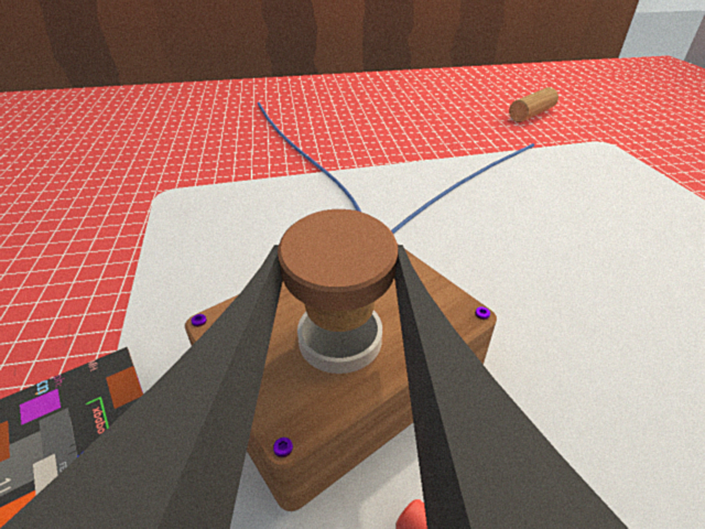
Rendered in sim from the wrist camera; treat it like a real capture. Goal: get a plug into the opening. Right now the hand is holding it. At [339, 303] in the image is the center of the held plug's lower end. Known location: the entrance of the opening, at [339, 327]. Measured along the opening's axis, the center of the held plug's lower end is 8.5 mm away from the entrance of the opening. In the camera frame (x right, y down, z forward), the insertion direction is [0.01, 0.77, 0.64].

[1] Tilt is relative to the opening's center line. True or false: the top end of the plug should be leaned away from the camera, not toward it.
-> True
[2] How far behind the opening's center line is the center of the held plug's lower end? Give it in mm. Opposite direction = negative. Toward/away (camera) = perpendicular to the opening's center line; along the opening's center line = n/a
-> 3.2
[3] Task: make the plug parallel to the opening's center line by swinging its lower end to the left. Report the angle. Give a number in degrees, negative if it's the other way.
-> 0.0
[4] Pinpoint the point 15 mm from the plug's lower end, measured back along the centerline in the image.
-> [338, 272]
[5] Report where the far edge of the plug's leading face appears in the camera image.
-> [338, 277]
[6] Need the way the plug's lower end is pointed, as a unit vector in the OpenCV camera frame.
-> [0.00, 0.70, 0.72]
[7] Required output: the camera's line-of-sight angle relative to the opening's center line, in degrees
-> 42.2
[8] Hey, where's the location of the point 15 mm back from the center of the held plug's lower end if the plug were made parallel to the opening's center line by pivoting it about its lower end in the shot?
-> [338, 269]
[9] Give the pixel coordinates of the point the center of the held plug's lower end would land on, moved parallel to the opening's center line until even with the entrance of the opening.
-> [340, 320]
